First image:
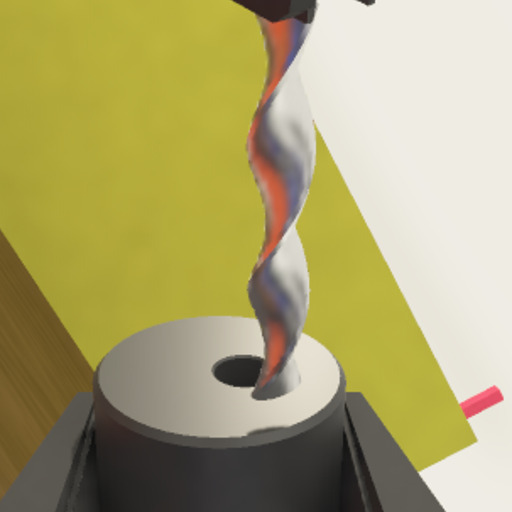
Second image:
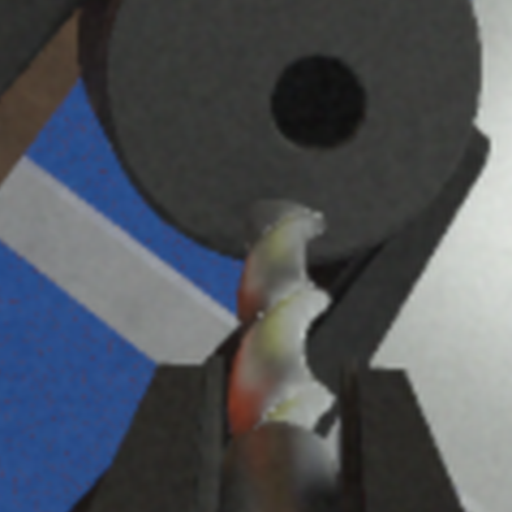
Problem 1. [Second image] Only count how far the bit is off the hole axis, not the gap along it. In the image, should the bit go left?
No

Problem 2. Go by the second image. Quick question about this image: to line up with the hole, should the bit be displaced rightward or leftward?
It should be displaced rightward.

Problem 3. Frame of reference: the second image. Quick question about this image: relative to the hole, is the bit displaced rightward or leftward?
It's displaced leftward.

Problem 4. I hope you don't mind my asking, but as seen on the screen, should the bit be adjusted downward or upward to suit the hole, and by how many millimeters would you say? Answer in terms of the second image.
Upward, 9.2 mm

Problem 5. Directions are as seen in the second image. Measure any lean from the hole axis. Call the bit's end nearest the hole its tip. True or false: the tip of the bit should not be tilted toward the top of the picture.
True

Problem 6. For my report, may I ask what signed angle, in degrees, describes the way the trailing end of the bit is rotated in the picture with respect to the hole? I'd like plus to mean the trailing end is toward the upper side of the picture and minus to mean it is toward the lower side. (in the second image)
-9°

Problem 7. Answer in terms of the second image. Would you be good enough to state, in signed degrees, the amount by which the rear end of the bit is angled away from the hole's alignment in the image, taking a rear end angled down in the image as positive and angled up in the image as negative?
+9°

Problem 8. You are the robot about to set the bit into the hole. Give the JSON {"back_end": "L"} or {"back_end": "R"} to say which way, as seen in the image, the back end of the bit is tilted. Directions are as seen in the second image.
{"back_end": "L"}

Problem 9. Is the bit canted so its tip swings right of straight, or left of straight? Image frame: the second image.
Right

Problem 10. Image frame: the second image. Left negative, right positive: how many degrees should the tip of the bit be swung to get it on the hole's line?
-9°
